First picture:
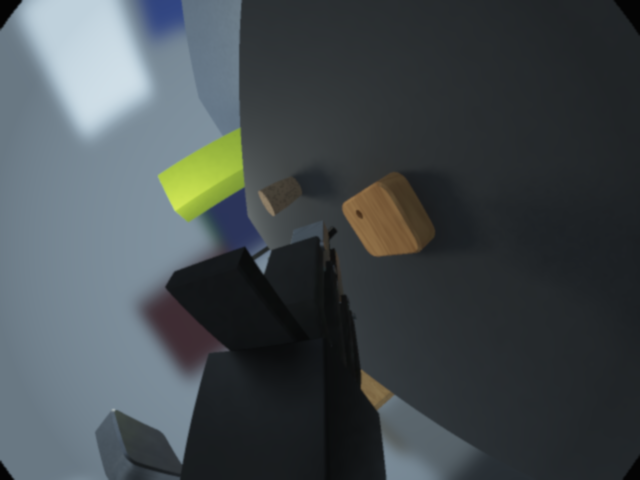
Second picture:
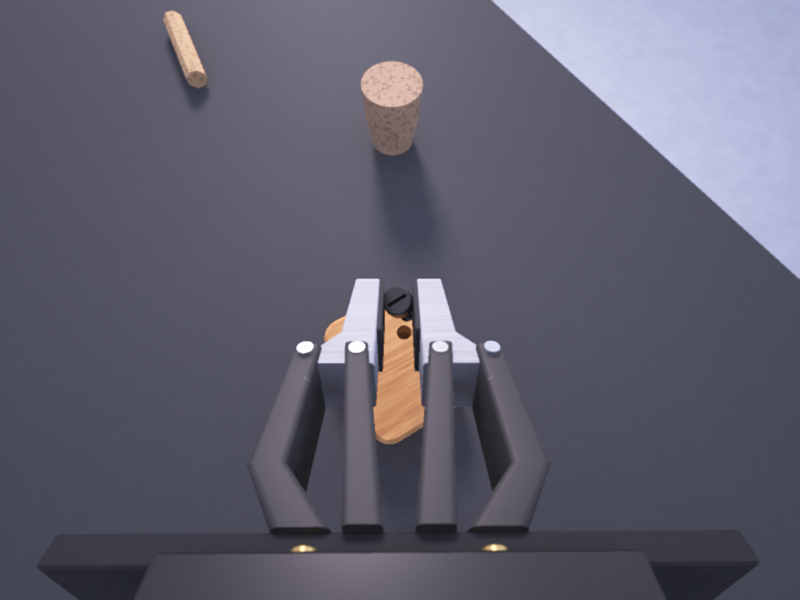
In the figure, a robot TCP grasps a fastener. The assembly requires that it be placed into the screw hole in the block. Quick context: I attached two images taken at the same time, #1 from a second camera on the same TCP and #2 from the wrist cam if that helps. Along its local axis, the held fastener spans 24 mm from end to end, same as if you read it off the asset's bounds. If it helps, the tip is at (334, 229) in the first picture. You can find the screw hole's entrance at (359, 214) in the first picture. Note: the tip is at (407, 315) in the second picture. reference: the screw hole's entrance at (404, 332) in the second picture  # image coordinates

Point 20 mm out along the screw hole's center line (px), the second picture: (405, 319)
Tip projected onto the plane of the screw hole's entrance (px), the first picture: (357, 212)

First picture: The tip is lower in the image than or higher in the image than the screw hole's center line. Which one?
Higher

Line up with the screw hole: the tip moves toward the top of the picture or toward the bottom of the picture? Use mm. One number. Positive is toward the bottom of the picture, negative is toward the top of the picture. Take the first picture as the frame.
1
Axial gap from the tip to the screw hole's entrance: 21 mm
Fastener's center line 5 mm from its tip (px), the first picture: (329, 234)
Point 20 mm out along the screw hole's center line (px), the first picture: (337, 229)
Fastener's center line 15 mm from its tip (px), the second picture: (401, 306)
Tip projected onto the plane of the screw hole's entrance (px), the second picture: (405, 329)
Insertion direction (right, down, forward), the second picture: [-0.01, 0.36, 0.93]

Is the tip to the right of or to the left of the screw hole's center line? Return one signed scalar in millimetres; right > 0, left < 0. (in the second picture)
1

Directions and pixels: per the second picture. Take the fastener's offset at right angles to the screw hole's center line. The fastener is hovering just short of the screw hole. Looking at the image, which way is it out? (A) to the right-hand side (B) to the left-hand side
A

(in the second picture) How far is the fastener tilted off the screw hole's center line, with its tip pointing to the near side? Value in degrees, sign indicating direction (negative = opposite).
-6
